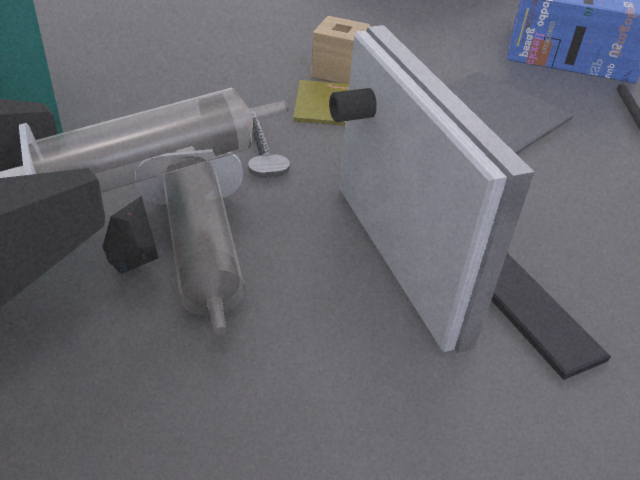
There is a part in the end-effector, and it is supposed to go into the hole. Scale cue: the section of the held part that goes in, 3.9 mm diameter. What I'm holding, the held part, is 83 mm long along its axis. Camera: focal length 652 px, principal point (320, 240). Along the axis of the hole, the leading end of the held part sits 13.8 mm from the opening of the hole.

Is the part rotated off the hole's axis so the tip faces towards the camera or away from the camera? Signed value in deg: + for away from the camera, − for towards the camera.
-2.4
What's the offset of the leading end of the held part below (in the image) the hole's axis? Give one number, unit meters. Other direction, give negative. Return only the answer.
-0.0021
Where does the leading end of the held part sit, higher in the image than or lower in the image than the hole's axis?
higher
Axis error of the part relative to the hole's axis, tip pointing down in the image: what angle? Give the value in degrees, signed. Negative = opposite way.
-8.1
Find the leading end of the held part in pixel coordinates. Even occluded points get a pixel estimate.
(286, 105)
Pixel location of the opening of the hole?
(333, 107)
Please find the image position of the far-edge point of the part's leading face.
(284, 106)
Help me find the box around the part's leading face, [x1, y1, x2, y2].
[284, 100, 288, 111]
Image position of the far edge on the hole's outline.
(330, 107)
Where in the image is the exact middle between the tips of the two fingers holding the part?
(75, 160)
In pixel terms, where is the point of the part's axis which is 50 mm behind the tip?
(105, 156)
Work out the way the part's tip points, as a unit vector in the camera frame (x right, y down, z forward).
[0.92, -0.31, 0.23]
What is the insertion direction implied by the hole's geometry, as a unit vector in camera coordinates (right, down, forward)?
[0.94, -0.18, 0.30]
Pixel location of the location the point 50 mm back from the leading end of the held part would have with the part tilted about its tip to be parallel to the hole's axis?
(97, 129)
